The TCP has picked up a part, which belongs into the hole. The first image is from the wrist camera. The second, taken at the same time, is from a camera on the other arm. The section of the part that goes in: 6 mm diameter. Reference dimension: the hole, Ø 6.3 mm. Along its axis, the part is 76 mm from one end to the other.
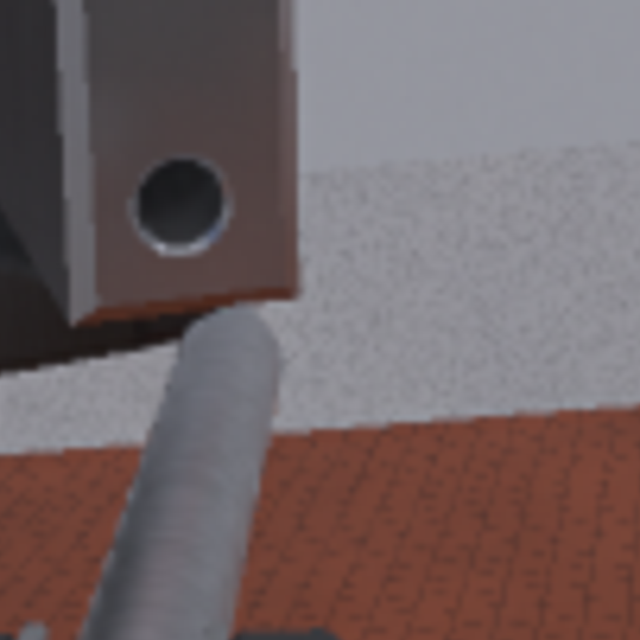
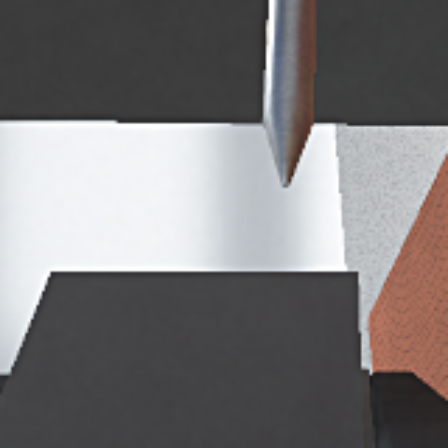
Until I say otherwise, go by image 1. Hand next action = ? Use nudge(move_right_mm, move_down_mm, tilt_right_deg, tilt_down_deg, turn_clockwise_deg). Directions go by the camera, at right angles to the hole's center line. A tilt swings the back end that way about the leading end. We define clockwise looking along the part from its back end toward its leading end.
nudge(1.2, -0.8, 20, 1, 0)
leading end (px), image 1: (244, 309)
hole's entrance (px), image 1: (181, 204)
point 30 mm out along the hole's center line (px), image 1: (305, 341)
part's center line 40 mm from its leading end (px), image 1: (161, 616)
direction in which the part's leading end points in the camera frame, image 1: [-0.05, -0.26, 0.96]
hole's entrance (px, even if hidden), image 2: (266, 324)
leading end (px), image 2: (285, 185)
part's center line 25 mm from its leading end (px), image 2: (291, 24)
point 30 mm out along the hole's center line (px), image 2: (282, 151)
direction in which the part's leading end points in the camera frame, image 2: [0.03, 0.82, -0.56]
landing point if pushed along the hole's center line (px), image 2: (274, 315)
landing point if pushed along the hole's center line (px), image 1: (165, 218)

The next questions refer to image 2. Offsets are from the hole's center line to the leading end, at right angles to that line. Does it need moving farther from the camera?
Yes.

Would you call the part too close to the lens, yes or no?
Yes

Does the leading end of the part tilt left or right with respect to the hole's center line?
right
